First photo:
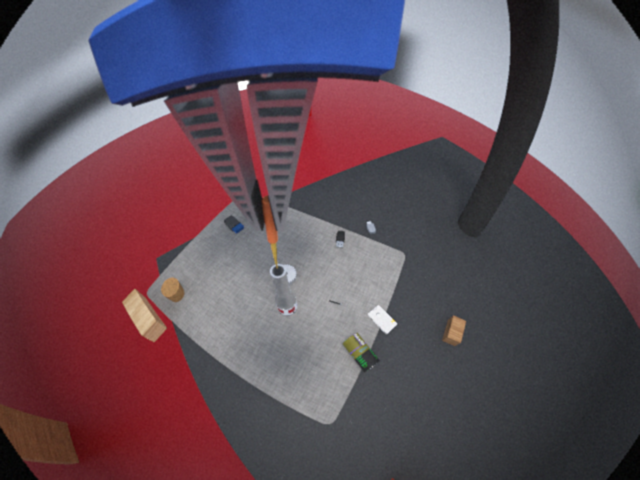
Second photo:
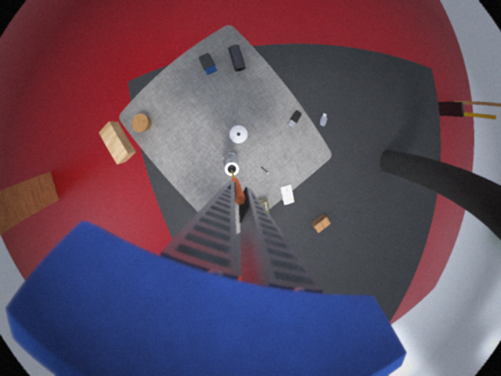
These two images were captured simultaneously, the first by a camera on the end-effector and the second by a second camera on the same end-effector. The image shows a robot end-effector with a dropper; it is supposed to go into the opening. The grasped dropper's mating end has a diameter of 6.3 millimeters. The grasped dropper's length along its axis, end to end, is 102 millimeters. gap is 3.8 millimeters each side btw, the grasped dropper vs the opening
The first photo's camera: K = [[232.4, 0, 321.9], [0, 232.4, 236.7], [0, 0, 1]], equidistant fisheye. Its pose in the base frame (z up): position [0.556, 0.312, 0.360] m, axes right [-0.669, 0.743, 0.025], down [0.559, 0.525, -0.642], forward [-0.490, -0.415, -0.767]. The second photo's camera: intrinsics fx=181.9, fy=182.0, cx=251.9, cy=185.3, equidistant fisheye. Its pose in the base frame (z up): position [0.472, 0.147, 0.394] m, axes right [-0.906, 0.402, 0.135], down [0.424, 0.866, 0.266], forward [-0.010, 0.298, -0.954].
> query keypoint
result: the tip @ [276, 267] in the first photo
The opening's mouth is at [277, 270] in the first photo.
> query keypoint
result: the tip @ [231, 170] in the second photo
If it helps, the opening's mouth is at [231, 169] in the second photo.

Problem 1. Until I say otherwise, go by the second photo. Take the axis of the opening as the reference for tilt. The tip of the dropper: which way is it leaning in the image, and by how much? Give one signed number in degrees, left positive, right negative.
2°
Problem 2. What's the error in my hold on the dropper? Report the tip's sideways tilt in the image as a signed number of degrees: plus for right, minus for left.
-2°
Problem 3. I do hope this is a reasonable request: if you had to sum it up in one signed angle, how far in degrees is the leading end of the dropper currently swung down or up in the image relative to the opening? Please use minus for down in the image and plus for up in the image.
+4°
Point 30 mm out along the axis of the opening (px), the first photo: [274, 255]
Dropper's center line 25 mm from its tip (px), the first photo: [275, 255]
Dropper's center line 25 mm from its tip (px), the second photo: [233, 175]
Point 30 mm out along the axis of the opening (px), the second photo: [232, 173]
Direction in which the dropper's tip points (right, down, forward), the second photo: [-0.17, -0.33, 0.93]
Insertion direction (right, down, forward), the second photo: [-0.13, -0.27, 0.95]
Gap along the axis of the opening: 7 mm
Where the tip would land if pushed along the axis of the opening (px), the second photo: [231, 169]
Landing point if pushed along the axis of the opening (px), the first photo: [277, 271]
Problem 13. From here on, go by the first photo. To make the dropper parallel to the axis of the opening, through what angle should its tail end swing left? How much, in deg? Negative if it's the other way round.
+3
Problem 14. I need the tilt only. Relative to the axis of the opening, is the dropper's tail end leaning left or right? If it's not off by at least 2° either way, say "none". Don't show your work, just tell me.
Right
